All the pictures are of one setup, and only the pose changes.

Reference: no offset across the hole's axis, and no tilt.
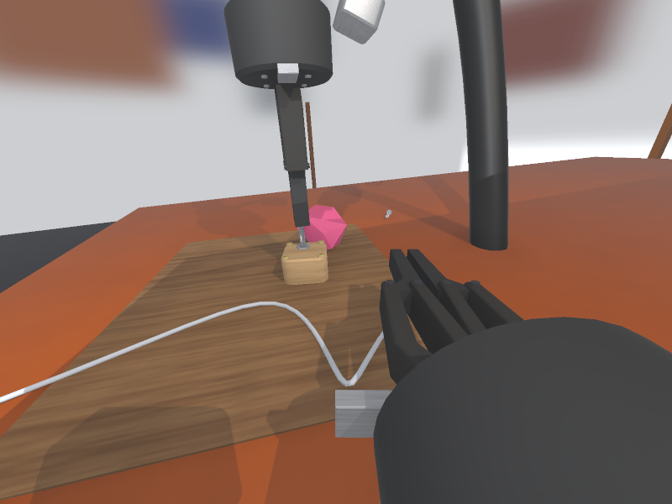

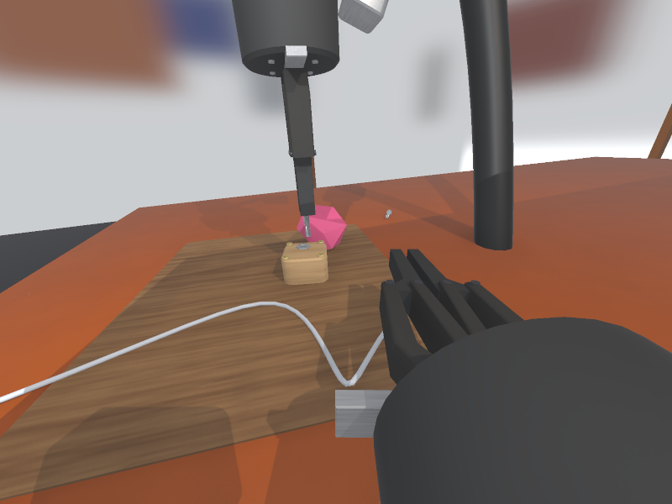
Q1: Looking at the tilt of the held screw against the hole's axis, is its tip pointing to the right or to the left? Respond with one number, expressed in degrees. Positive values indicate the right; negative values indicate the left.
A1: 0
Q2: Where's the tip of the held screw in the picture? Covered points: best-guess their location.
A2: [308, 236]
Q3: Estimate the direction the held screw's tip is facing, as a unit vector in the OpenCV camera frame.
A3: [0.05, 0.91, 0.41]

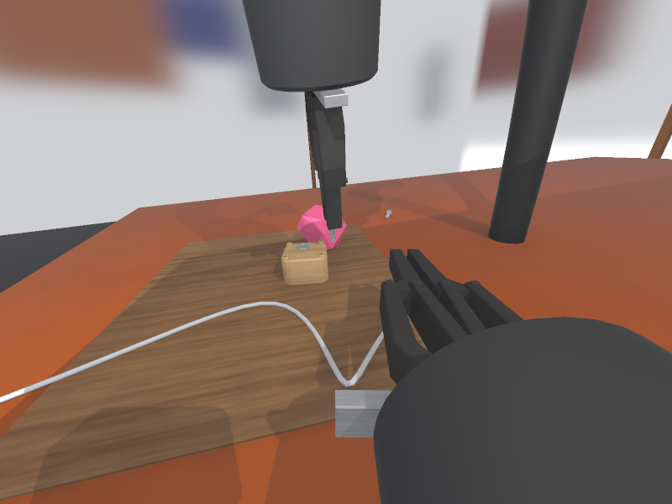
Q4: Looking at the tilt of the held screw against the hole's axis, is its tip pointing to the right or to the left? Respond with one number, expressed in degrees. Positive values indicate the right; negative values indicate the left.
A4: 3
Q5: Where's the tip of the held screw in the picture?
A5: [333, 240]
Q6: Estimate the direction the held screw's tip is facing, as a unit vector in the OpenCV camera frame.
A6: [0.06, 0.71, 0.70]

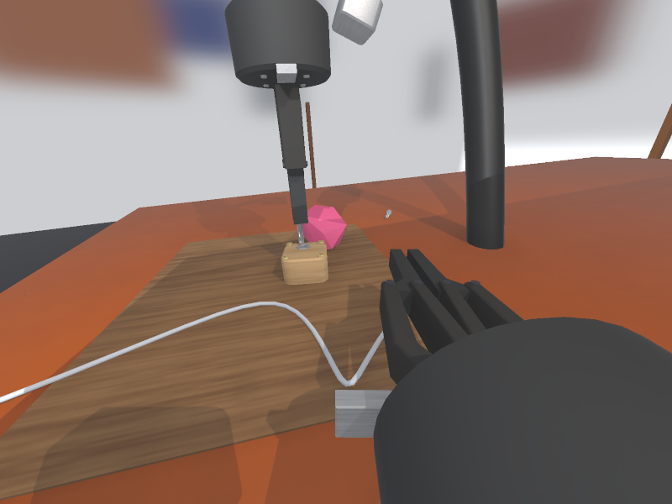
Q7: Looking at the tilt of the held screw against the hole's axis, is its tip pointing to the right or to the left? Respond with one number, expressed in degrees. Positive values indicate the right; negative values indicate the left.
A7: 0
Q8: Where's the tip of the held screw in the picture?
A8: [301, 242]
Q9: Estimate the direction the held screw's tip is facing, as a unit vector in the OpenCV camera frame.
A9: [0.03, 0.88, 0.46]

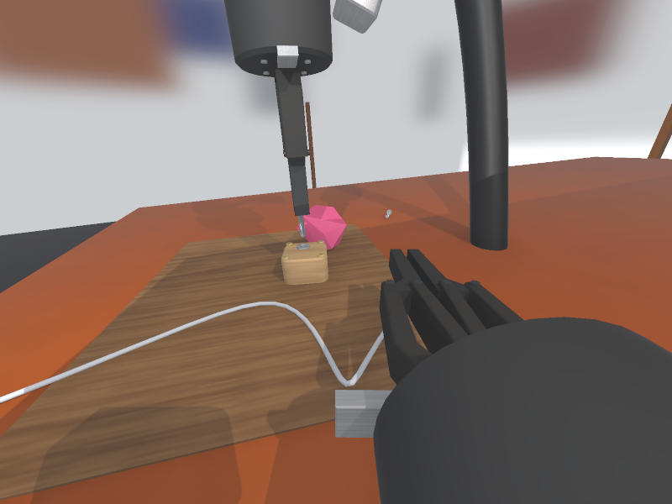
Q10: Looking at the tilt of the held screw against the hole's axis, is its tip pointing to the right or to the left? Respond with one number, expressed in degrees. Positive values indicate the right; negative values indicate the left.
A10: 0
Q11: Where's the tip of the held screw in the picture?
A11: [303, 235]
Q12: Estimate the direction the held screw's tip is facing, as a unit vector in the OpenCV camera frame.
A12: [0.05, 0.91, 0.41]

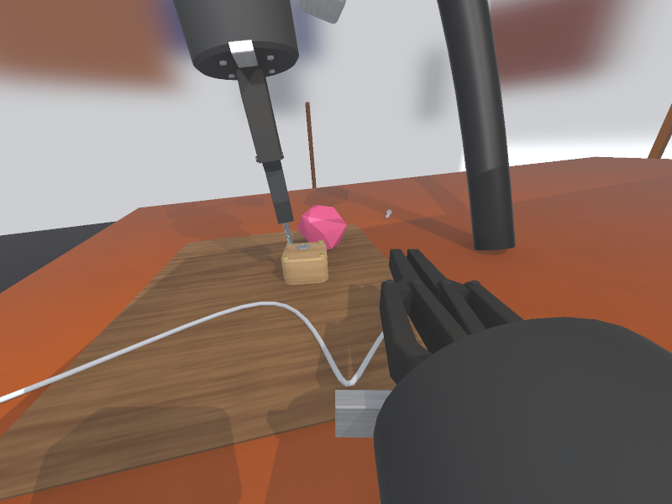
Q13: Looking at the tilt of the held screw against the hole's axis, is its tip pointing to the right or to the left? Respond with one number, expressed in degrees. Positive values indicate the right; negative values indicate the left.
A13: 5
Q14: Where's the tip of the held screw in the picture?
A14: [290, 243]
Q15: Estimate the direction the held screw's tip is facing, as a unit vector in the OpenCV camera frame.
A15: [0.14, 0.90, 0.41]

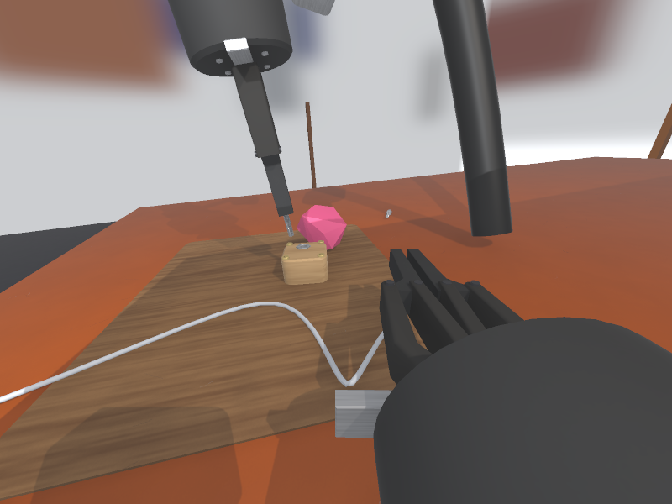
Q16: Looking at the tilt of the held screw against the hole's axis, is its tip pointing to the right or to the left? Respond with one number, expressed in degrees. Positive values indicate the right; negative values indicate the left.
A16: 8
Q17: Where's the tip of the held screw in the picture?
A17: [291, 235]
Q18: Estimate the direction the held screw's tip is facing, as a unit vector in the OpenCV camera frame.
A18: [0.18, 0.89, 0.43]

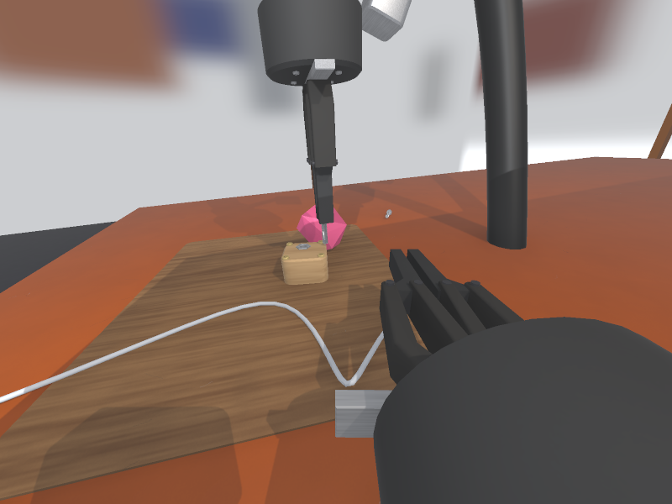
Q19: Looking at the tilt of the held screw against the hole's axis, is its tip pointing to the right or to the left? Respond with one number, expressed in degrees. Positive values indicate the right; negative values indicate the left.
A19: 0
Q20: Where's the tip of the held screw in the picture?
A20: [325, 242]
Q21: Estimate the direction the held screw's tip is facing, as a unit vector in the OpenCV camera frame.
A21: [0.05, 0.91, 0.41]
